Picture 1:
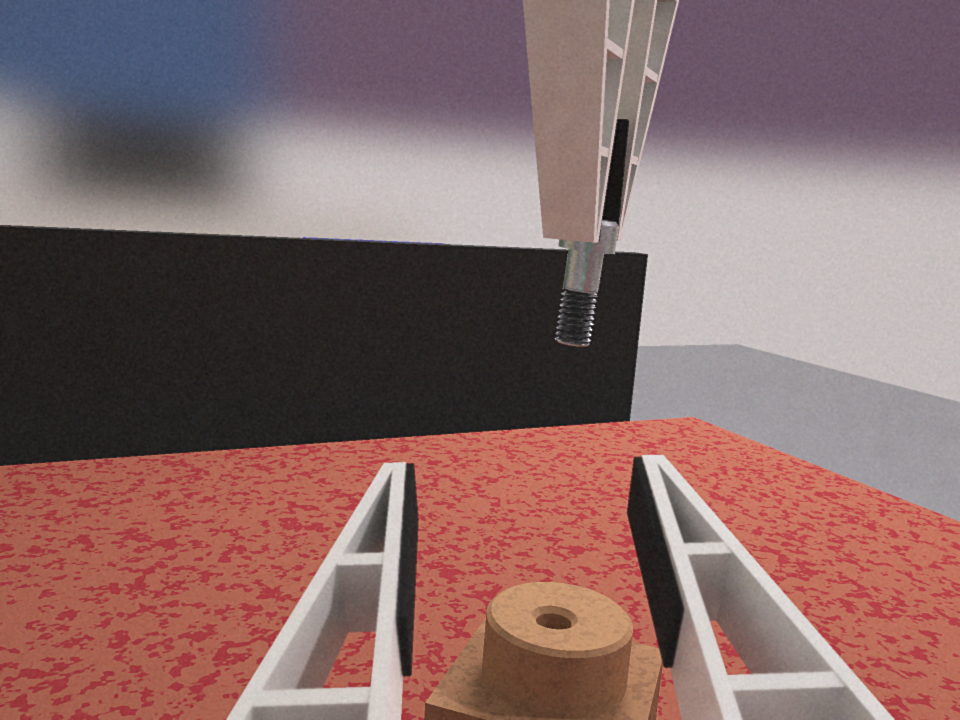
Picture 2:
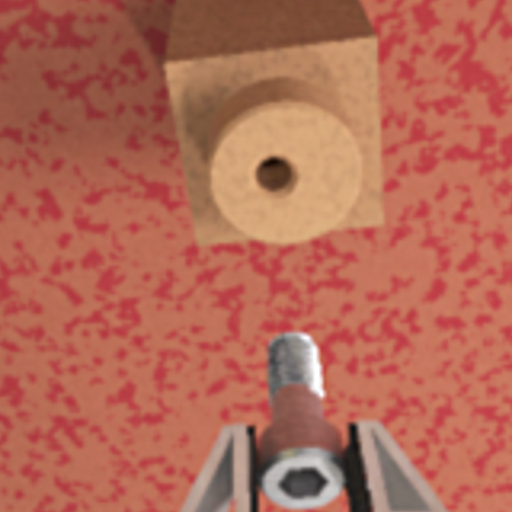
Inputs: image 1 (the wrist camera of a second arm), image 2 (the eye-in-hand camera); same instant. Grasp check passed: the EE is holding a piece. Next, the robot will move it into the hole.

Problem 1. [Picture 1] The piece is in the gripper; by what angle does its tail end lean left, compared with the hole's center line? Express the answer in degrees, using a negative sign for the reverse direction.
-3
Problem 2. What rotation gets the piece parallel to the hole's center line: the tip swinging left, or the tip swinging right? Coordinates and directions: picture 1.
Right
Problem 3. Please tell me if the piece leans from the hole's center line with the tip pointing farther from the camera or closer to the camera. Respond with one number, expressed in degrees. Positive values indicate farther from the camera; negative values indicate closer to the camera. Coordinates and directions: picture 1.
+1
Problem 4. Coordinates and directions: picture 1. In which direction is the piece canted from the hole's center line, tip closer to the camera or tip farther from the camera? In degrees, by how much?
Farther, 1 deg
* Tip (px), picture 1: (572, 342)
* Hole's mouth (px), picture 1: (554, 617)
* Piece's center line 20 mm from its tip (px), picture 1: (585, 253)
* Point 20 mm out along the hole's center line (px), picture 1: (561, 538)
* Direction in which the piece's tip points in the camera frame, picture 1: [-0.13, 0.97, 0.21]
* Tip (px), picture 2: (290, 349)
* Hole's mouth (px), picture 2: (273, 177)
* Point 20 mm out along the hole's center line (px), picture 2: (277, 219)
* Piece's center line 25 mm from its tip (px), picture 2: (301, 468)
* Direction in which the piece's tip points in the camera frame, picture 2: [-0.03, -0.63, 0.78]
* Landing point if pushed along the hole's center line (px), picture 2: (272, 169)
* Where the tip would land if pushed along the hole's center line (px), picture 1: (546, 615)
